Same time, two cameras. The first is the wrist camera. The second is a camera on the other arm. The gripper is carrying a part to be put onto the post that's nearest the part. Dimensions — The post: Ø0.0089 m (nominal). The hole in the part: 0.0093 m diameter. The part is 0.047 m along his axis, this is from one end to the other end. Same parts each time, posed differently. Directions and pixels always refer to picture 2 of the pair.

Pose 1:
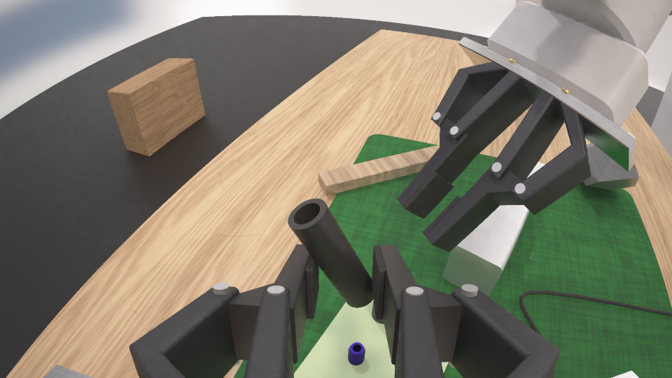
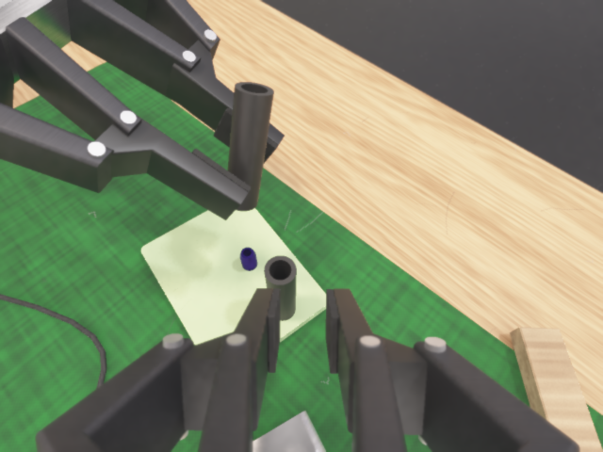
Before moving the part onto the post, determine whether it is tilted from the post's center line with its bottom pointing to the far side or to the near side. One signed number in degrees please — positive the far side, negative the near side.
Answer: -18

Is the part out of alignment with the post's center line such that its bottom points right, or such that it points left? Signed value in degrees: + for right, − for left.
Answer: -15

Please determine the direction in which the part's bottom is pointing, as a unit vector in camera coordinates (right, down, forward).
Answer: [-0.18, 0.78, 0.60]

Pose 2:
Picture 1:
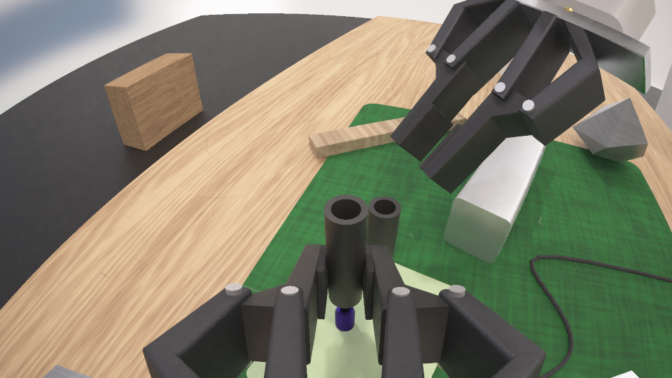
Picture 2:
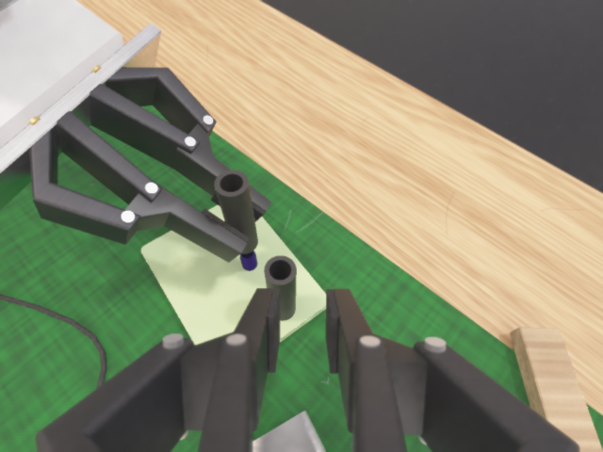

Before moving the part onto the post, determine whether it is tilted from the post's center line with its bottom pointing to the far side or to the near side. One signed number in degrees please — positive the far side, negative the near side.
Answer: 0

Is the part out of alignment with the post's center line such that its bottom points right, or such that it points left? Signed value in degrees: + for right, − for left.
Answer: 0

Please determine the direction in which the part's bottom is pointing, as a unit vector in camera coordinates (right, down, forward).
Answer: [0.00, 0.53, 0.85]

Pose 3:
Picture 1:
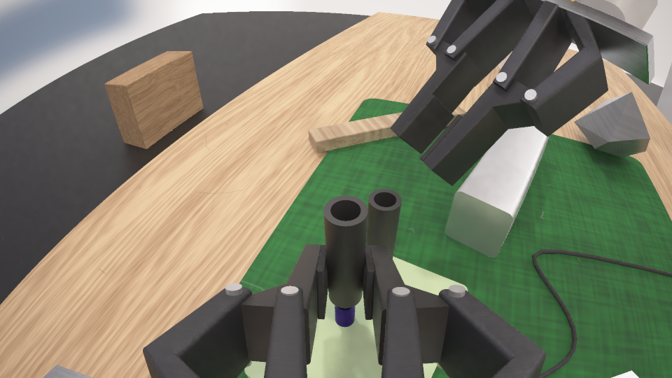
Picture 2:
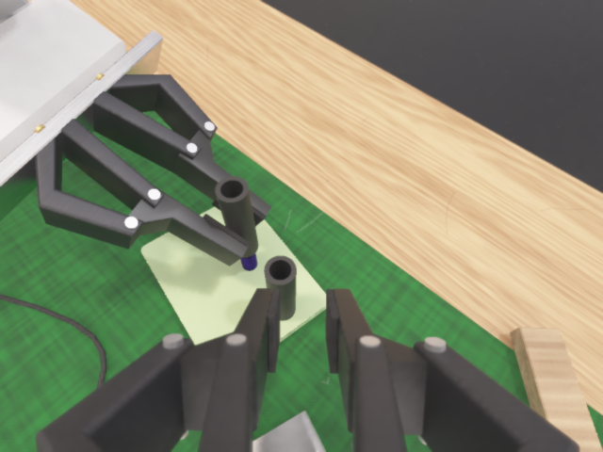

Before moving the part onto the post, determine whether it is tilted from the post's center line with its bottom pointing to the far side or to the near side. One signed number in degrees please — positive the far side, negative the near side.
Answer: 0

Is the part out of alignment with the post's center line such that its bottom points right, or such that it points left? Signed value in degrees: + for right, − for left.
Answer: 0

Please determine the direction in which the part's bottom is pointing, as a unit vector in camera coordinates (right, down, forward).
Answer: [0.00, 0.53, 0.85]

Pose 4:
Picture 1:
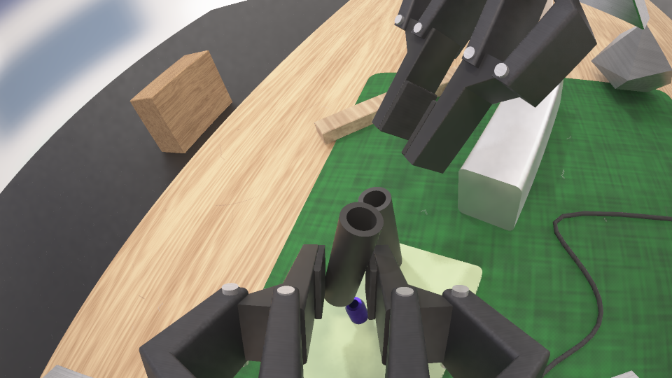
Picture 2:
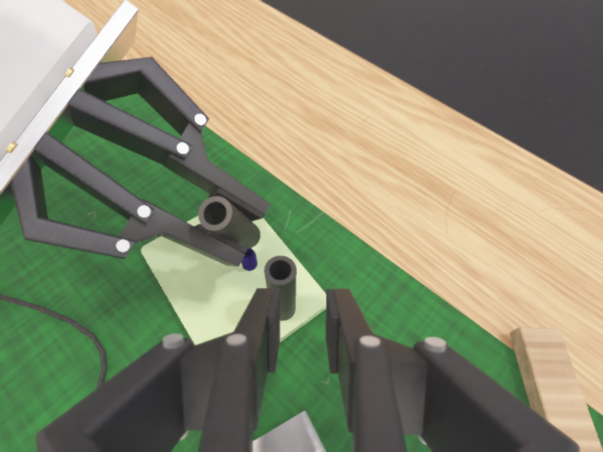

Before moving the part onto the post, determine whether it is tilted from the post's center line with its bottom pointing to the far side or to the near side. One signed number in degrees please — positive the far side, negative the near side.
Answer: 18

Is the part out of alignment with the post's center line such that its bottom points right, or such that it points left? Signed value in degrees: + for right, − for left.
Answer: 13

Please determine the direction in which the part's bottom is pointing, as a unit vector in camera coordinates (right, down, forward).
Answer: [0.14, 0.20, 0.97]
